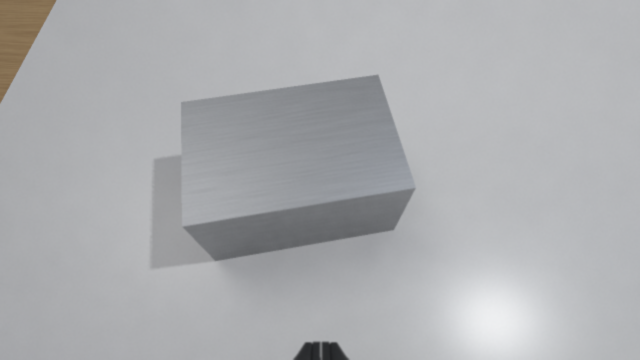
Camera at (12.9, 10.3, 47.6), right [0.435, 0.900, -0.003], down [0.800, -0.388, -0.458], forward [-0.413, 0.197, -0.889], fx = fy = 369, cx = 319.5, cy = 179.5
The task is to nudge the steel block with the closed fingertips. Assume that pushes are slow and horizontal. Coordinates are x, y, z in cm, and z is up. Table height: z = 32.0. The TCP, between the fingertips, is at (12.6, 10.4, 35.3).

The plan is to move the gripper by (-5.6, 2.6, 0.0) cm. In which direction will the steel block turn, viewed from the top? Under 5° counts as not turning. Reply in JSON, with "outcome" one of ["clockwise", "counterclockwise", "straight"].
{"outcome": "counterclockwise"}
